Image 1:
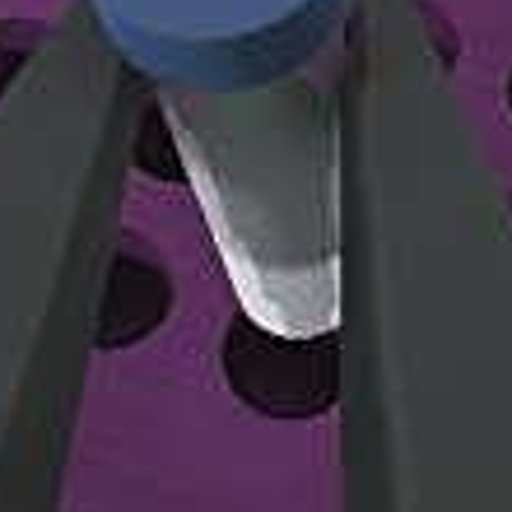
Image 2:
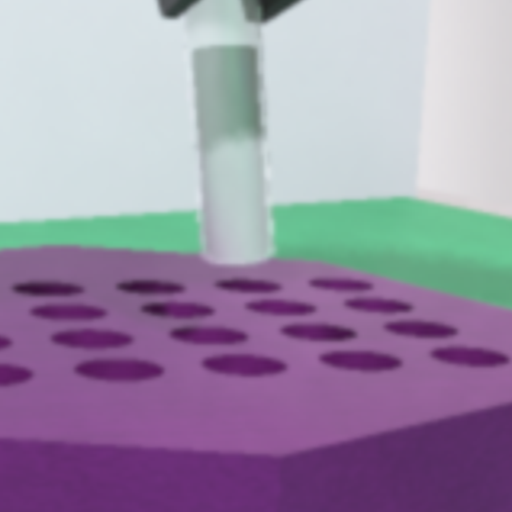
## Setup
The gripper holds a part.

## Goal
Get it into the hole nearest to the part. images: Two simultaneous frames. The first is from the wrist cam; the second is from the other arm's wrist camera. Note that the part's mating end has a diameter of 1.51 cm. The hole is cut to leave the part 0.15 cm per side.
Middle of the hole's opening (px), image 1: [288, 354]
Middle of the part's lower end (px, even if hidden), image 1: [299, 277]
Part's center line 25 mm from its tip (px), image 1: [280, 202]
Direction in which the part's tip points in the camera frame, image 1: [0.12, 0.44, 0.89]
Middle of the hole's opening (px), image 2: [244, 364]
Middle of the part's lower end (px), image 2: [238, 257]
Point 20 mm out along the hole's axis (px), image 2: [248, 270]
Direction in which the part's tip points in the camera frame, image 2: [0.03, 0.93, 0.36]
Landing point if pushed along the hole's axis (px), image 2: [233, 361]
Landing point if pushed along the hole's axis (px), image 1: [285, 331]

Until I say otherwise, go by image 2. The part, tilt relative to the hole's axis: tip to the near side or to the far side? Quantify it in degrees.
6.9° to the far side

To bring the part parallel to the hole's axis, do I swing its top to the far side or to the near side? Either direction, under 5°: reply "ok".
Far side

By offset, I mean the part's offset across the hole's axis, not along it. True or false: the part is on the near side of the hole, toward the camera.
False

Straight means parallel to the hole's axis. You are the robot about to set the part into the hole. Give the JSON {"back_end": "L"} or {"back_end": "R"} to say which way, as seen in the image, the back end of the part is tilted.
{"back_end": "L"}

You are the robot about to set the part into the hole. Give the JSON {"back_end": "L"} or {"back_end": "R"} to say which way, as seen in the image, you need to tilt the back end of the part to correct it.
{"back_end": "R"}
